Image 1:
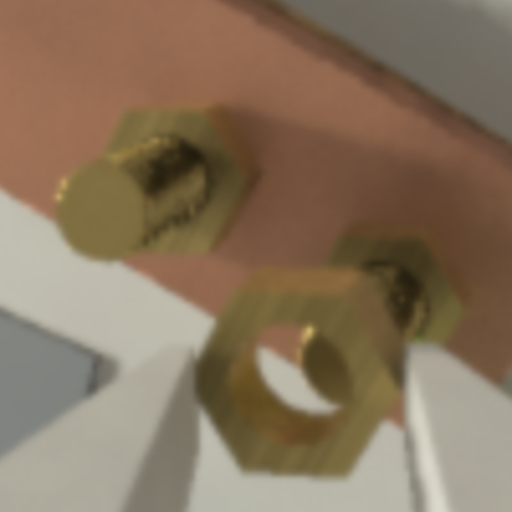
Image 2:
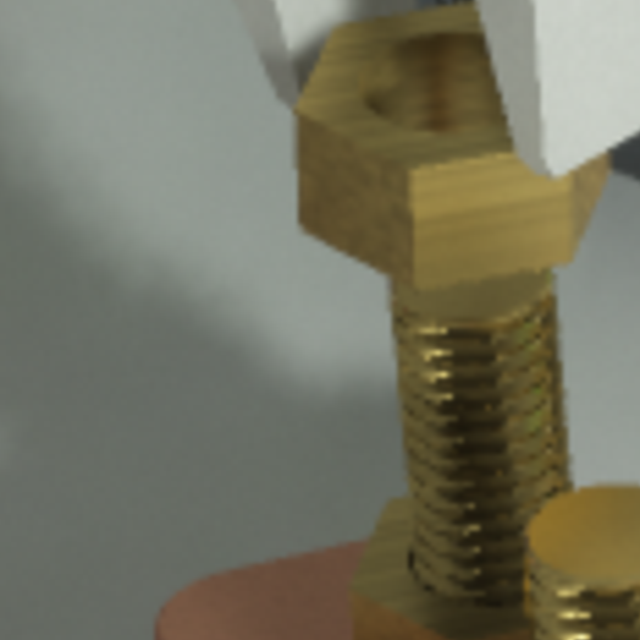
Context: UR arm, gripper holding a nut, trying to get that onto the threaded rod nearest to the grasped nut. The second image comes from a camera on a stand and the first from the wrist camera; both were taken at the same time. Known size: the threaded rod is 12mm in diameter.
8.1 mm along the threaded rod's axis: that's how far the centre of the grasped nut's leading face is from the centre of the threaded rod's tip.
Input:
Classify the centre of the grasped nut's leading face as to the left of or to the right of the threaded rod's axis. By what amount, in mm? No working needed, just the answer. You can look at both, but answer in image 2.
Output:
0.7 mm left
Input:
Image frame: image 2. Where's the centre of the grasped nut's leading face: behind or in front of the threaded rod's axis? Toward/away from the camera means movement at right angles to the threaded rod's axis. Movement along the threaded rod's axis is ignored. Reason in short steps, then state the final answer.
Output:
Image 2: leading end at (455, 206), threaded rod at (470, 274)
Image 1: leading end at (314, 355), threaded rod at (348, 361)
Let g be the gap along the axis, d the offset away from image 2's camera, and s the offset to the right in image 2
s ≈ -0.7 mm
In image 2 it looks 4.8 mm out along the axis: 0.83 g + 0.55 d = 4.8
In image 1 it looks -3.4 mm across the axis (right is positive): 0.98 d - 0.21 s = -3.4
Solving: g = 8.2 mm, d = -3.6 mm
Answer: In front
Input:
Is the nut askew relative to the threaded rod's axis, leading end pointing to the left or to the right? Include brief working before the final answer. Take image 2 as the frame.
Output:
Leading end at (455, 206)
10 mm back along its center line: (451, 84)
If it were straight, that would be at (443, 84)
The difference has a component of 7.0 px to the right
At about 14.67 px/mm, that's 7.0 / 14.67 = 0.5 mm
Its back end leans asin(0.5 / 10) = 3° that way, so its leading end points to the left
Answer: Left
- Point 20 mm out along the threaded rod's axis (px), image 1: (313, 419)
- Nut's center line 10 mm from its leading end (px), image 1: (290, 386)
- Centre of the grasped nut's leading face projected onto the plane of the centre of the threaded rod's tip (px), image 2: (463, 303)
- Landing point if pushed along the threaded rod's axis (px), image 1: (329, 335)
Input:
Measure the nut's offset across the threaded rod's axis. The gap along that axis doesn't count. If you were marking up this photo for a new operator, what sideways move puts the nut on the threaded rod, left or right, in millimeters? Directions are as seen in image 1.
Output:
Right, 2.1 mm
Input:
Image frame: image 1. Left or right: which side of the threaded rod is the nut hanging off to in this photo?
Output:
left
